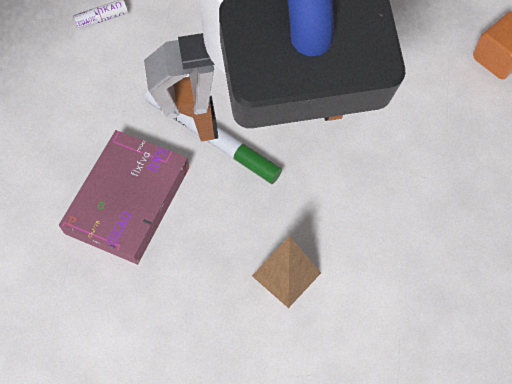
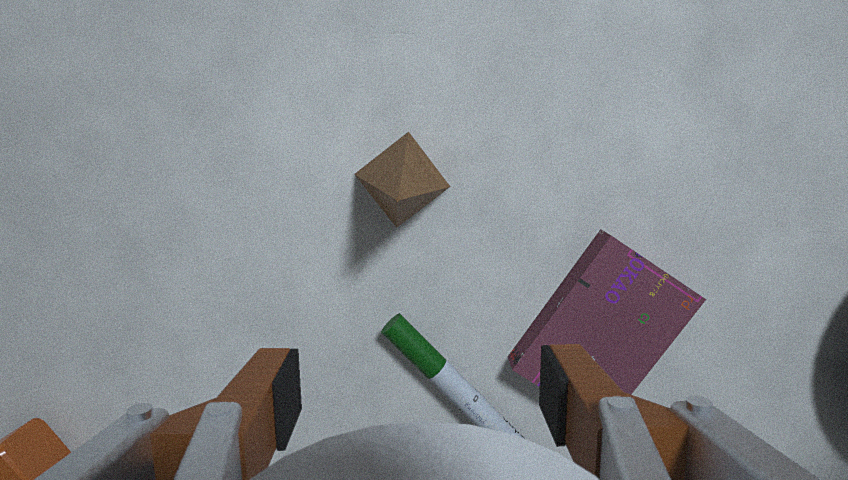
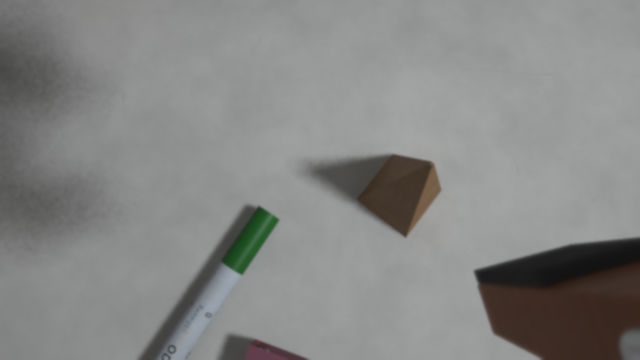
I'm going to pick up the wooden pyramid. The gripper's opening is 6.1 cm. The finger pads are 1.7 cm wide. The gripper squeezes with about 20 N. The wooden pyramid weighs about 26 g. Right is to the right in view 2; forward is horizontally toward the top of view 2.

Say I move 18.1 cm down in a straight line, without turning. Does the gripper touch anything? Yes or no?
No
